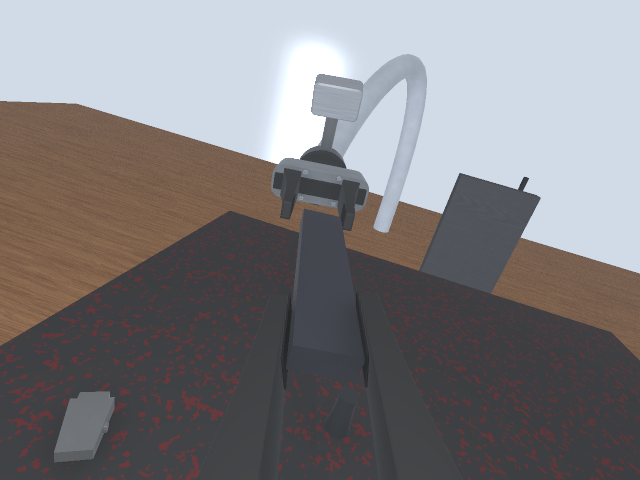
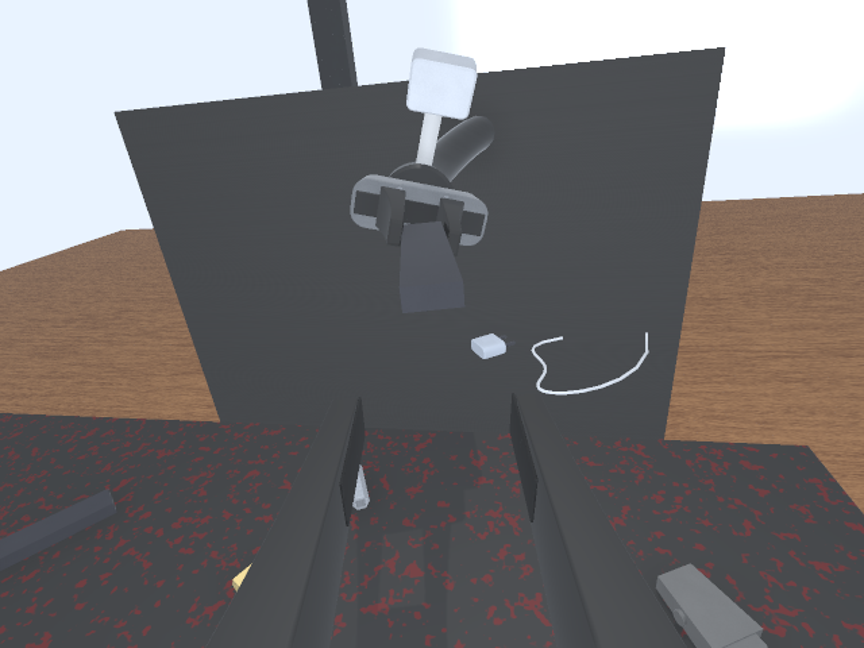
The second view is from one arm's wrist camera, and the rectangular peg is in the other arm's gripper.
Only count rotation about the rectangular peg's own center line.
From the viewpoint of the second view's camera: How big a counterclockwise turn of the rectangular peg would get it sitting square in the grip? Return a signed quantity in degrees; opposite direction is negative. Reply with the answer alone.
-16
